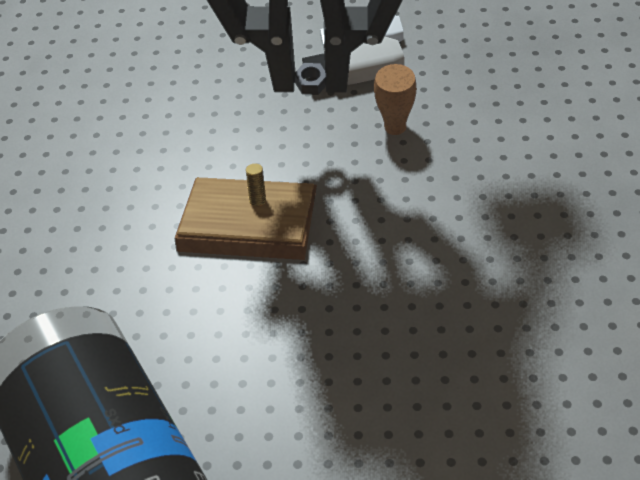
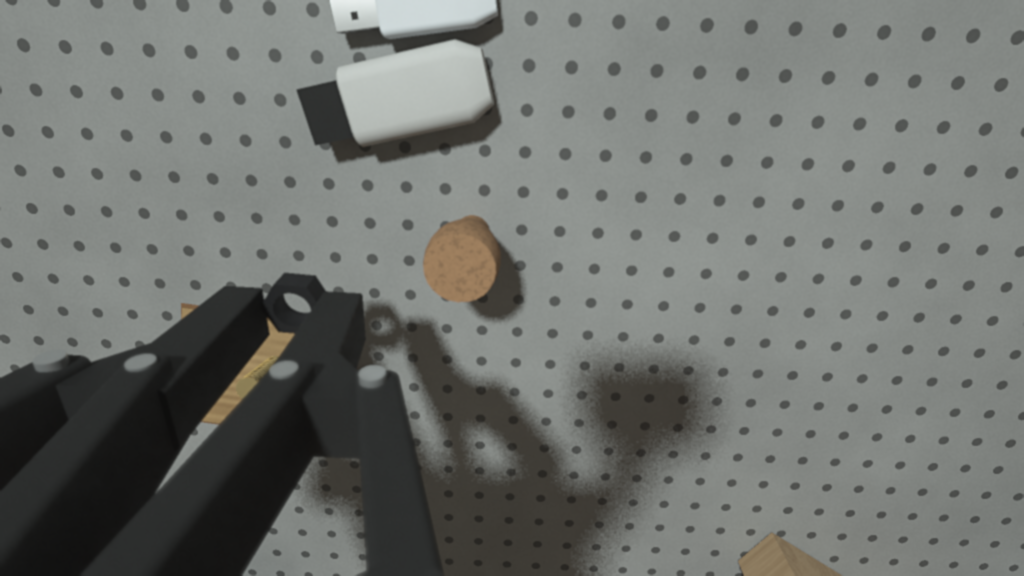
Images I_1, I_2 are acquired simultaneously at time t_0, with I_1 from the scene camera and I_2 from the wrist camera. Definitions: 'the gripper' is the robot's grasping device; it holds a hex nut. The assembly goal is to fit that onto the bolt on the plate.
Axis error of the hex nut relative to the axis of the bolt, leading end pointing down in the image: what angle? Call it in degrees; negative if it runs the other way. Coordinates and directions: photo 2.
-14.3

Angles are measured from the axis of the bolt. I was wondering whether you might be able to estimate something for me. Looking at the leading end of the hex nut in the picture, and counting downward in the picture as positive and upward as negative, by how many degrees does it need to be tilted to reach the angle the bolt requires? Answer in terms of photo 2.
+14.3°
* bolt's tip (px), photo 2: (248, 389)
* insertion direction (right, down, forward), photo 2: [0.00, -0.20, 0.98]
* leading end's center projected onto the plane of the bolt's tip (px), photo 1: (313, 121)
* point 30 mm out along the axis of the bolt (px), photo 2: (187, 440)
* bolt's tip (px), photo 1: (254, 168)
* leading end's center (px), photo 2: (302, 296)
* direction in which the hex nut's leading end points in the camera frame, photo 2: [0.00, -0.43, 0.90]

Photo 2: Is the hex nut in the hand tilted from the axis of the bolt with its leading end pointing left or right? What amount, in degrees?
0.1° left
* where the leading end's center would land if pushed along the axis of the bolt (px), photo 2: (330, 280)
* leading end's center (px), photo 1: (311, 84)

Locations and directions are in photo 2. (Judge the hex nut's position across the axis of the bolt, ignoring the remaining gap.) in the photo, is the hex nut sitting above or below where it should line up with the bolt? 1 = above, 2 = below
1

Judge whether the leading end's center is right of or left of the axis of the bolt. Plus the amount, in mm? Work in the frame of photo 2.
26.5 mm right

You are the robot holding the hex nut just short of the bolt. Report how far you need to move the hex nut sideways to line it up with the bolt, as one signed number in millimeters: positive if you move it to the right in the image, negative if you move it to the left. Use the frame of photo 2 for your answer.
-26.5 mm
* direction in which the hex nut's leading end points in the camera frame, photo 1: [0.03, 0.53, 0.85]
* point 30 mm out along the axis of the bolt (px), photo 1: (247, 112)
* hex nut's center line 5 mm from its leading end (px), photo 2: (294, 306)
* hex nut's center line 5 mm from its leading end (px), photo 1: (310, 76)

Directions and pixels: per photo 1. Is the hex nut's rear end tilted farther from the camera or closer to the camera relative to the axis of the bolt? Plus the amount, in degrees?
14.3° closer
